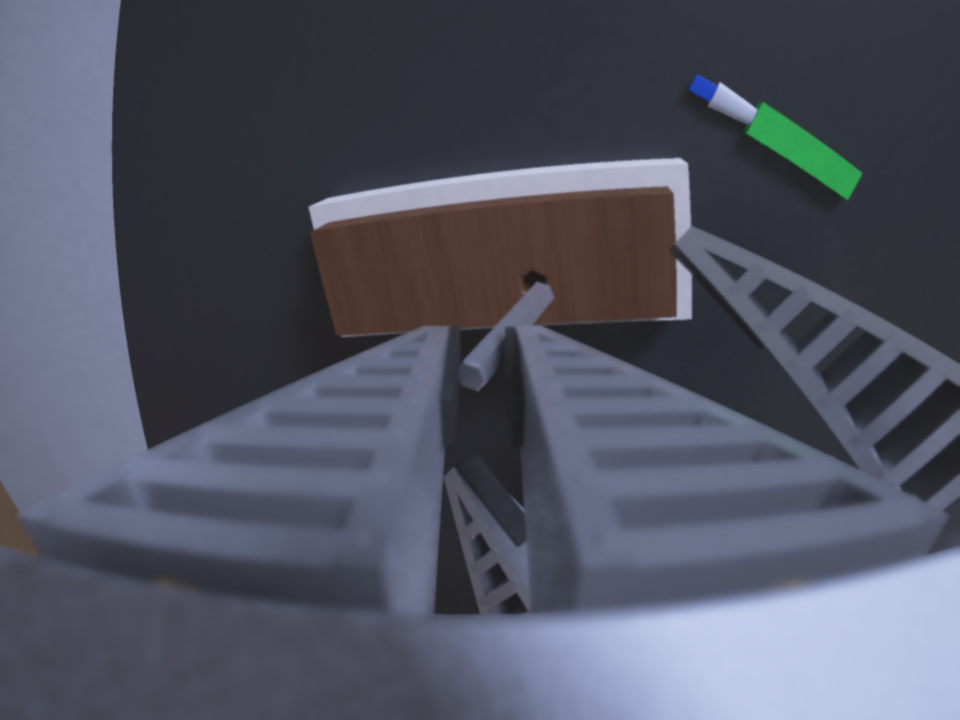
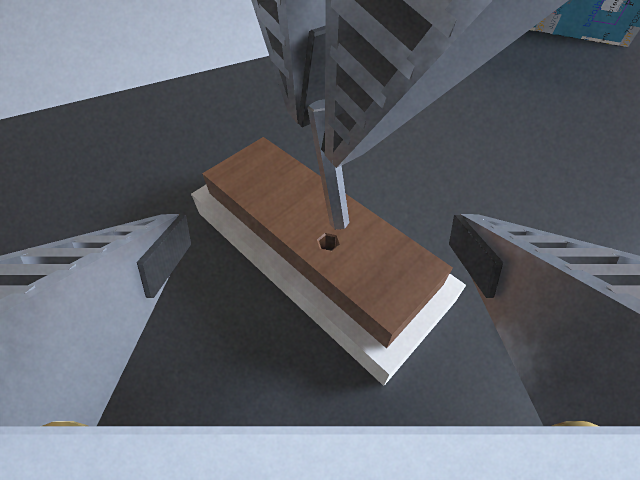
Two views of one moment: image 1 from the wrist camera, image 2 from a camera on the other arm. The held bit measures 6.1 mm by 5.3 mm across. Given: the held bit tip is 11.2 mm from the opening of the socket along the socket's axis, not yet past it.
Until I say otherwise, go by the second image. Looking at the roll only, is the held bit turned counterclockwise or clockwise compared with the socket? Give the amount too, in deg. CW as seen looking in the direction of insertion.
15 degrees counterclockwise
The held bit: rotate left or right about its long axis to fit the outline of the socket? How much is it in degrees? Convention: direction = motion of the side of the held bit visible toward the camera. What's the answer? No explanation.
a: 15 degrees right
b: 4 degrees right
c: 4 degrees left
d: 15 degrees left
d
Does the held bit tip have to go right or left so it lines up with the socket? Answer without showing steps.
left
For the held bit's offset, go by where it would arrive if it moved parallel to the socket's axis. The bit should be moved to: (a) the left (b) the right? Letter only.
a
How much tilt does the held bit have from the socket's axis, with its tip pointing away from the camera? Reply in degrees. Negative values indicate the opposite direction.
-8
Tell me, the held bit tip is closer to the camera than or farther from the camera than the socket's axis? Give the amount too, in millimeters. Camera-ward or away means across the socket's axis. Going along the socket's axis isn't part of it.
1.1 mm closer
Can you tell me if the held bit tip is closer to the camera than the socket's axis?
yes
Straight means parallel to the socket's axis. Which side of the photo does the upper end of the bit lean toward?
The left.
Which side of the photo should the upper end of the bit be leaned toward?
The right.
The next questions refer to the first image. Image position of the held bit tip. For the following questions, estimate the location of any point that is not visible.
(541, 293)
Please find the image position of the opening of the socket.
(533, 284)
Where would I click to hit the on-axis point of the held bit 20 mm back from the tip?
(510, 329)
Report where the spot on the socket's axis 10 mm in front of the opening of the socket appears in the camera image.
(528, 298)
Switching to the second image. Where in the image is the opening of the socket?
(328, 241)
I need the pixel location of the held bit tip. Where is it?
(339, 224)
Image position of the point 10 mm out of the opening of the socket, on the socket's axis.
(328, 223)
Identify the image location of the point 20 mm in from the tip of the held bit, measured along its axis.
(330, 170)
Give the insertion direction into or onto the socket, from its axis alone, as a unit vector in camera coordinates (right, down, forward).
[0.01, 0.59, 0.81]
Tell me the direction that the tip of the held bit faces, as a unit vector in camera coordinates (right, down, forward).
[0.16, 0.69, 0.70]
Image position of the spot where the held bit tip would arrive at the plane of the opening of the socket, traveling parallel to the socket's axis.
(338, 245)
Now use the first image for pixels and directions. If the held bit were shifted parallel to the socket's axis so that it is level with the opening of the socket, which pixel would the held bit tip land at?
(546, 278)
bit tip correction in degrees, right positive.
-11
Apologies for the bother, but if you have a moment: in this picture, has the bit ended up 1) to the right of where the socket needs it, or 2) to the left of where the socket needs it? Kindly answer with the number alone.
1
